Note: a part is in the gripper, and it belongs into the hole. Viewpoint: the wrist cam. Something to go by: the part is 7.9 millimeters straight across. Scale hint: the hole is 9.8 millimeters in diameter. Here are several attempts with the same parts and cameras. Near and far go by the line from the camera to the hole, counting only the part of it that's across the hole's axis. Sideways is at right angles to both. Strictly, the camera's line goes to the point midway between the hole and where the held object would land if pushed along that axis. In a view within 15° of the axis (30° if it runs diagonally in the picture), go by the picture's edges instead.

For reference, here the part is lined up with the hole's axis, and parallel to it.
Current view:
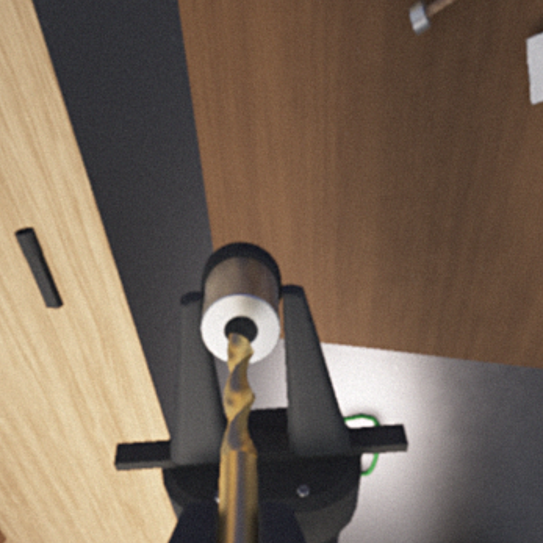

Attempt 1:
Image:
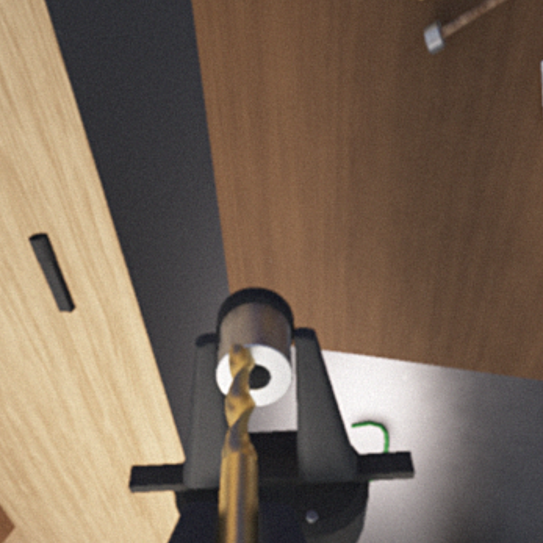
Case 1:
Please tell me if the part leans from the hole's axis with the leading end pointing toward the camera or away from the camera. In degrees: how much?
4° away
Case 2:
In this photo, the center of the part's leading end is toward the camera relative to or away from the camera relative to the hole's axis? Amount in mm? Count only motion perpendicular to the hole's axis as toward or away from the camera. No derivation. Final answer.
9.2 mm toward

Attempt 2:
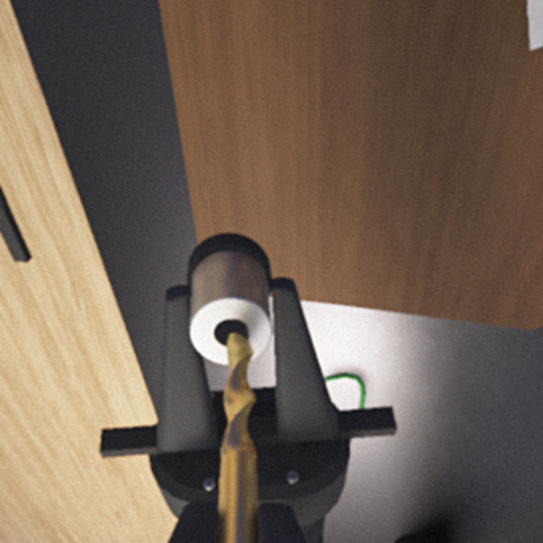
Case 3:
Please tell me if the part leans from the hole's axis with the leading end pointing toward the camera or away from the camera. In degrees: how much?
6° away
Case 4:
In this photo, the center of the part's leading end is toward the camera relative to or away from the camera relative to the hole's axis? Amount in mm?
2.4 mm away

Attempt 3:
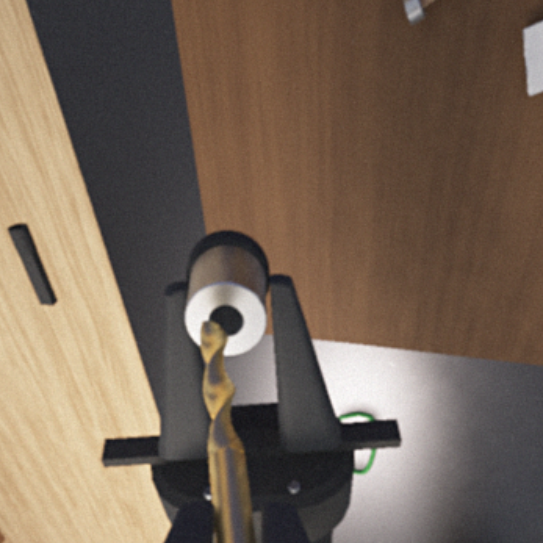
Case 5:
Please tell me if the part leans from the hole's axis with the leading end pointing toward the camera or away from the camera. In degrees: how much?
3° toward

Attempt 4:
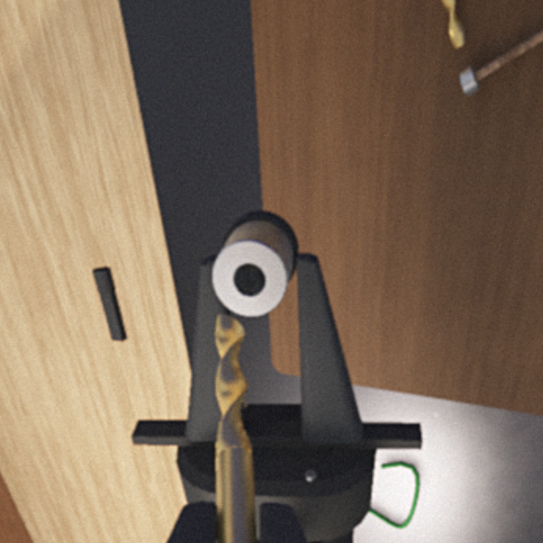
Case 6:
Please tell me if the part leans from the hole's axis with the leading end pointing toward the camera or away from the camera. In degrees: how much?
9° toward
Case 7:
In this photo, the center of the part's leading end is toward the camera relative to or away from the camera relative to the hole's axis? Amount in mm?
3.9 mm away
